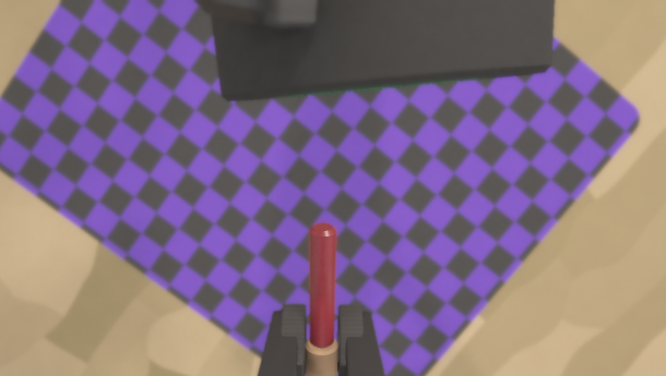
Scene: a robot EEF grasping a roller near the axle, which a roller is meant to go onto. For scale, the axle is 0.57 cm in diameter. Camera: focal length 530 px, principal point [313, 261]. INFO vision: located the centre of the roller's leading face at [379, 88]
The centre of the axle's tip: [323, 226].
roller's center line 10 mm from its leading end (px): [376, 11]
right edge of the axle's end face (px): [332, 226]
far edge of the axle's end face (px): [323, 222]
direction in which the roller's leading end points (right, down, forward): [0.09, 0.95, 0.29]
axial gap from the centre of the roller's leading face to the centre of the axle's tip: 31.2 mm
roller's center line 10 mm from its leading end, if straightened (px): [384, 10]
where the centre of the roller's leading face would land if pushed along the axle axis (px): [368, 277]

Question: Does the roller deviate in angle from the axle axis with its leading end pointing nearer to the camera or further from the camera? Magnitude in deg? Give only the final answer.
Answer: nearer, 12°

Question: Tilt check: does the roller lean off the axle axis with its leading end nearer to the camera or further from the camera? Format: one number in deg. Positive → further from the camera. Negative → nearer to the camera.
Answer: -12

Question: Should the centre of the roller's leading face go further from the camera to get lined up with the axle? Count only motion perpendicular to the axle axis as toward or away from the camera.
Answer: yes

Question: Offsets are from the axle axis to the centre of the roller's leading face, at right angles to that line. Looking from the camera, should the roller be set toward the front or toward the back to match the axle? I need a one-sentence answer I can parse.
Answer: It should be set toward the back.

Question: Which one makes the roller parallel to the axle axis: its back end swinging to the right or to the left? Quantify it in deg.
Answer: right, 6°

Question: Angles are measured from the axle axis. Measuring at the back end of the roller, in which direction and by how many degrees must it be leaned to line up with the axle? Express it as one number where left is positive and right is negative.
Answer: -6°
